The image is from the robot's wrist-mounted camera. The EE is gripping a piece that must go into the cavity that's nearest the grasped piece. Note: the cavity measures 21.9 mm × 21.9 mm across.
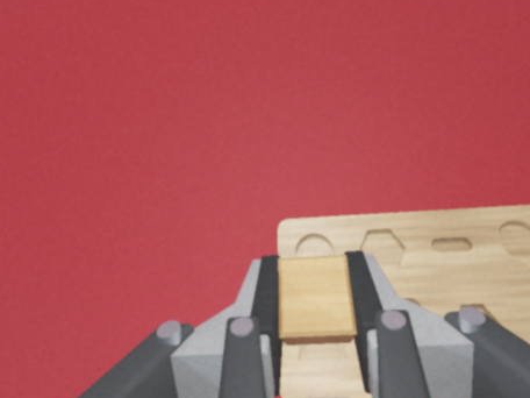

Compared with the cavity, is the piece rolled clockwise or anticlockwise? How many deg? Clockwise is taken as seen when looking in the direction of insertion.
0°

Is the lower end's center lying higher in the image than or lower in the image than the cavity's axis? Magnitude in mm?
Lower, 2.1 mm

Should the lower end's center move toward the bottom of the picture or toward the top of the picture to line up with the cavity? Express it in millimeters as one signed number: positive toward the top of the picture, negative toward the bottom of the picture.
2.1

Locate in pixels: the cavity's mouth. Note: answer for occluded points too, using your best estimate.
(320,331)

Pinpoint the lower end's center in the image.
(315,309)

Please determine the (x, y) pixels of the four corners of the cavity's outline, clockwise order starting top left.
(296,307), (340,305), (346,358), (298,360)

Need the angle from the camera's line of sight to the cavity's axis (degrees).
6°

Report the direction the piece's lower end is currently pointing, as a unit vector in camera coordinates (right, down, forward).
[0.08, 0.61, 0.79]

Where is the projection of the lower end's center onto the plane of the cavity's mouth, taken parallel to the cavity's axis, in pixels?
(317,336)

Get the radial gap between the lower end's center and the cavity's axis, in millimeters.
2.6 mm
